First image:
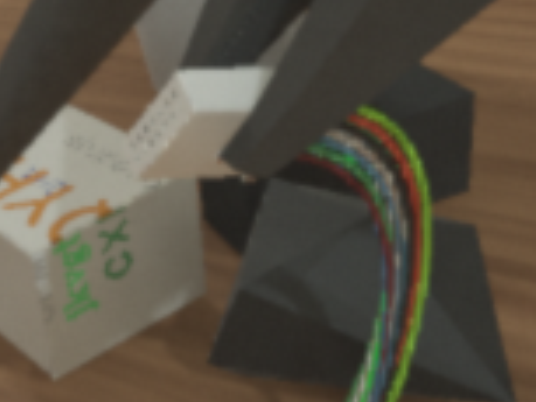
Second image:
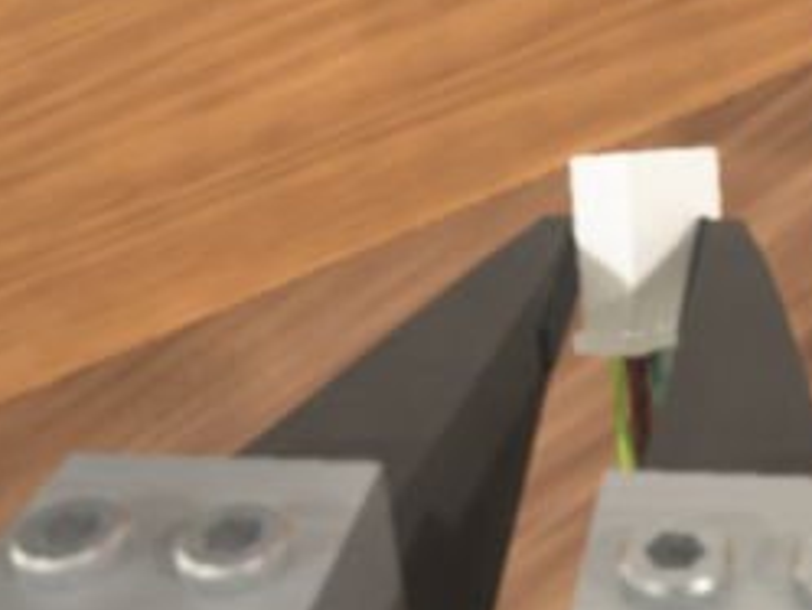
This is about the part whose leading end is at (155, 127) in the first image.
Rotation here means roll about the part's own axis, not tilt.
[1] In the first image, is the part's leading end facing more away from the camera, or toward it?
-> Toward
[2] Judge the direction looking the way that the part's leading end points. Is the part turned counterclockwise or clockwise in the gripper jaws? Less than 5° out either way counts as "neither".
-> Counterclockwise
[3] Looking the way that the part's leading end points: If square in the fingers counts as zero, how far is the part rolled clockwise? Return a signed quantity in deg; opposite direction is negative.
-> -28
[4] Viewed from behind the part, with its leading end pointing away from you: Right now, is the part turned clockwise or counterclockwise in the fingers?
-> Counterclockwise
